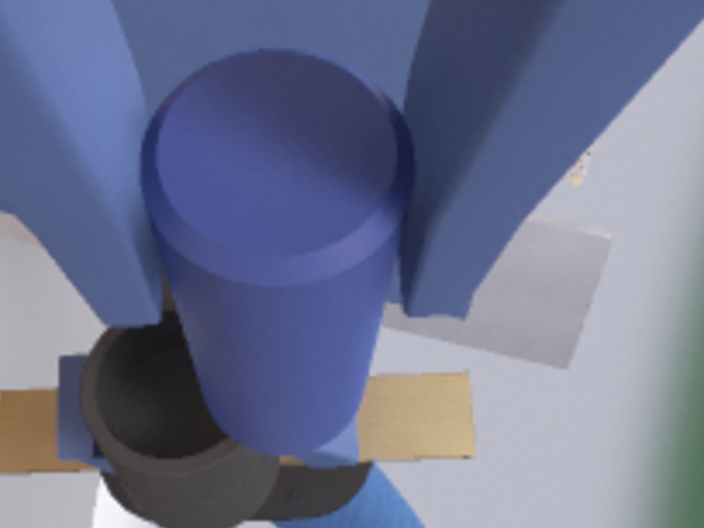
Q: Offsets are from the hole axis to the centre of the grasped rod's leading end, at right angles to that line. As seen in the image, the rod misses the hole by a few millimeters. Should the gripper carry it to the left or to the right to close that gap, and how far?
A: To the left, 18 mm
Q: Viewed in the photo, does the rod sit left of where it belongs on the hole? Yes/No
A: No
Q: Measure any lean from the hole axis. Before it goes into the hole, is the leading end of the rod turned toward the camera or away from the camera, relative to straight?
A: away
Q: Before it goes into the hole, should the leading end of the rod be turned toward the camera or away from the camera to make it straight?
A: toward
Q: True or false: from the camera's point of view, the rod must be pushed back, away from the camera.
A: True
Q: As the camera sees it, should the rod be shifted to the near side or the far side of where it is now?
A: the far side
